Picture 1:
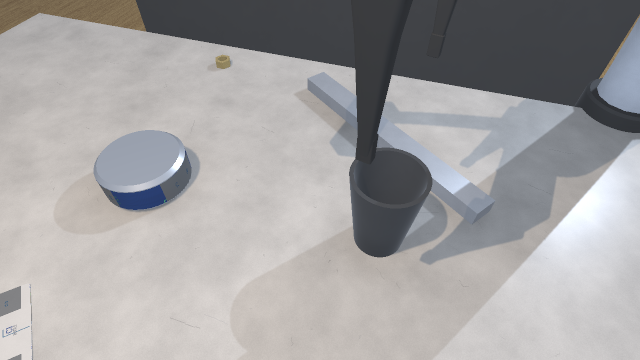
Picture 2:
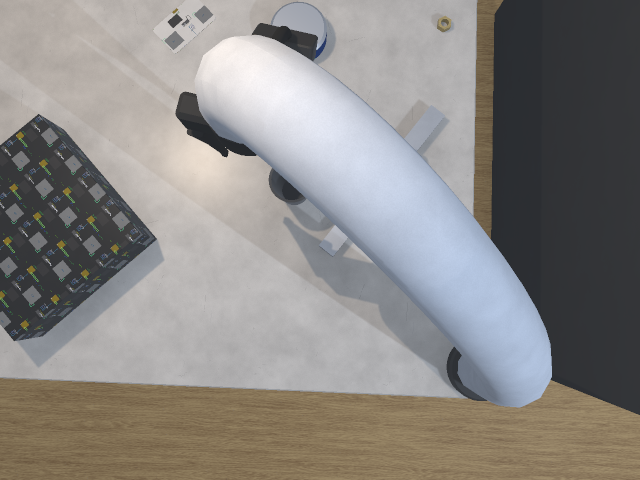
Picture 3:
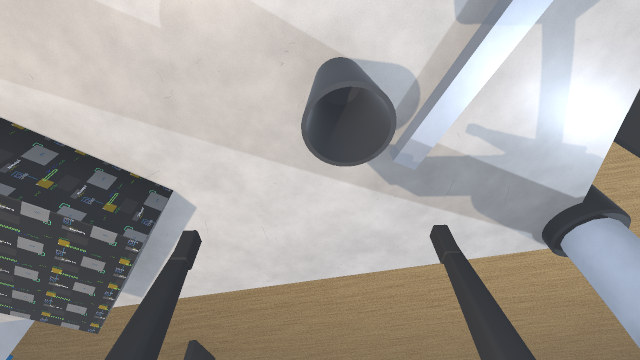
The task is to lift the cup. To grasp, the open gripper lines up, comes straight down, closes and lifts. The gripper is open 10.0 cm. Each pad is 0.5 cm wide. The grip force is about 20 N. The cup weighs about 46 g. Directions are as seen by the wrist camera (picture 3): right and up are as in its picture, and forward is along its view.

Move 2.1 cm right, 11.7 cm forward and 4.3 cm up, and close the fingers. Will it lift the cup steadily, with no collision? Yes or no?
No
